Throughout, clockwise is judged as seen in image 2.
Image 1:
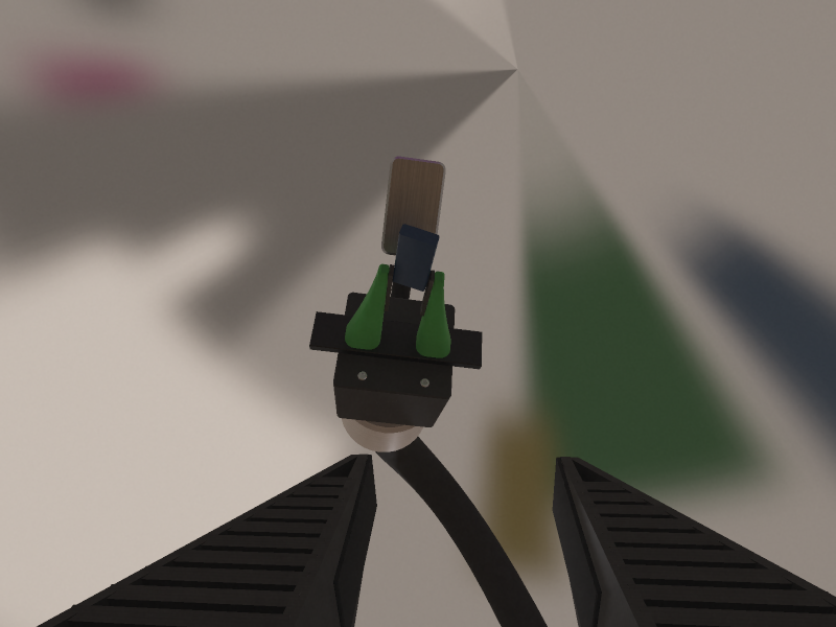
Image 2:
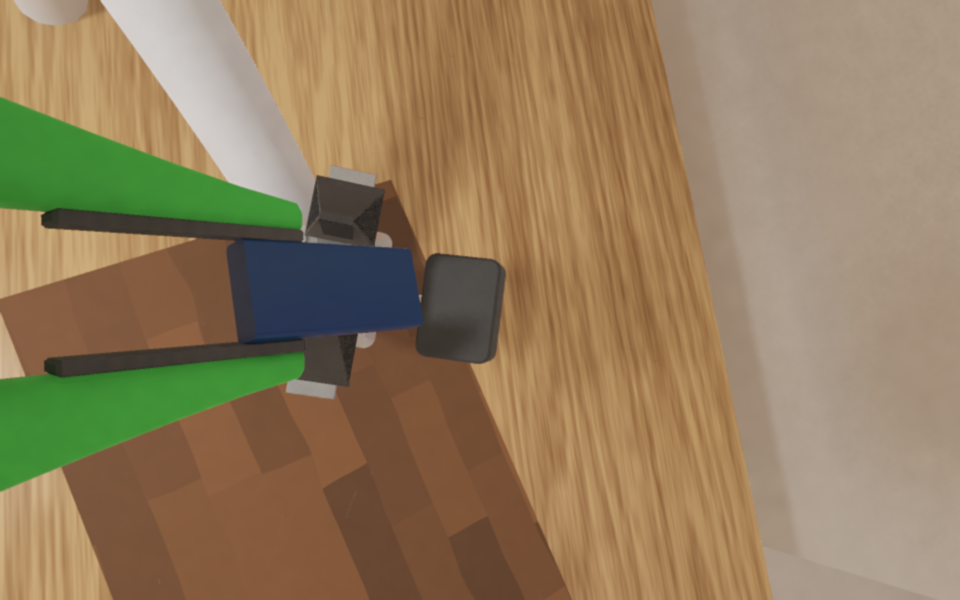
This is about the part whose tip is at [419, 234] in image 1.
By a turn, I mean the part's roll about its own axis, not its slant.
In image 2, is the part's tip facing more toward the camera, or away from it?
Away
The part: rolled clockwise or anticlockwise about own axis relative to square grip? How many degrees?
Anticlockwise, 13°
